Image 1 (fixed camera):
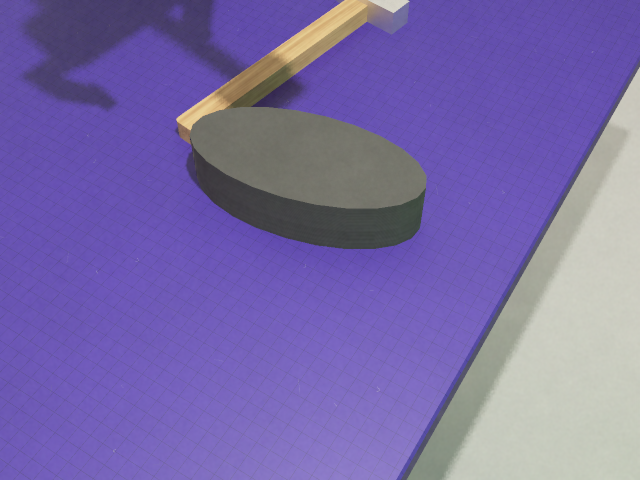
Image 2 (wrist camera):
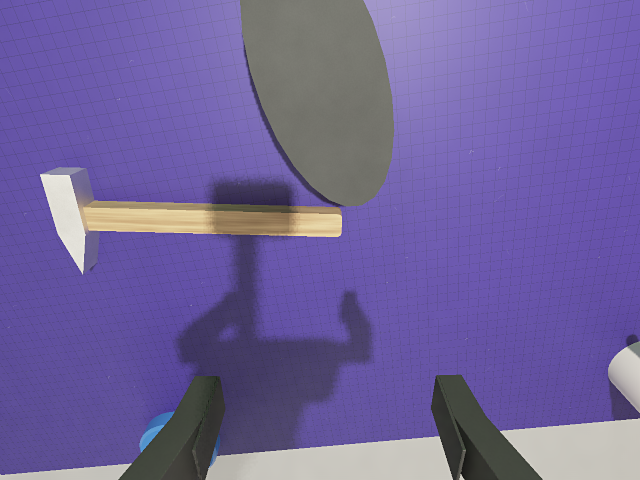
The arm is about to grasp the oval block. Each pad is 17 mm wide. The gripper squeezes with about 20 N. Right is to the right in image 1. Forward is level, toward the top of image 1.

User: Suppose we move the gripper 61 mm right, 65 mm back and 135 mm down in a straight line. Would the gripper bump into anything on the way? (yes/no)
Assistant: no
